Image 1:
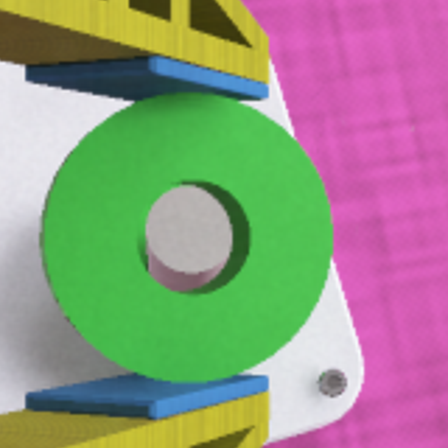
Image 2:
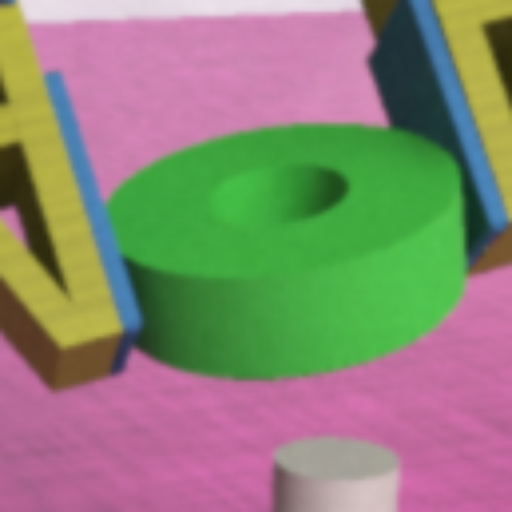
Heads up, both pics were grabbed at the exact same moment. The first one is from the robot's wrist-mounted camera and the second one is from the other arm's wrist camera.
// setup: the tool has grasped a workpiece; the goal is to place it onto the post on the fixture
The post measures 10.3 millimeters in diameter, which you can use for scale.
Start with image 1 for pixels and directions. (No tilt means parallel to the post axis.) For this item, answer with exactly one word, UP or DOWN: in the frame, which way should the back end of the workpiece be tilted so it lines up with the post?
UP
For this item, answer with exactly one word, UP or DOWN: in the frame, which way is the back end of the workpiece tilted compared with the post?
DOWN
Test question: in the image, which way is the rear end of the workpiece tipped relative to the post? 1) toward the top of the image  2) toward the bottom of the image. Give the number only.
2
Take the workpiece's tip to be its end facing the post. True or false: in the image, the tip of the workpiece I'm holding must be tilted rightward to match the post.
True
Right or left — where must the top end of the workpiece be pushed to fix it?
It must be pushed to the left.
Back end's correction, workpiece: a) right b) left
b
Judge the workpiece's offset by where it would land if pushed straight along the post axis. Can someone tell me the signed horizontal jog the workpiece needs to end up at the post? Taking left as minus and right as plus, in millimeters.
+1.4 mm
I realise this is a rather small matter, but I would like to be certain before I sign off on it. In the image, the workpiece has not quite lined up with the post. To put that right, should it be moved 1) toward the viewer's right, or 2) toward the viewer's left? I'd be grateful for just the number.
1
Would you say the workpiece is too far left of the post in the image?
Yes
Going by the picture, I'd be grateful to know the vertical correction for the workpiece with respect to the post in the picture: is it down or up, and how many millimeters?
Up, 4.1 mm
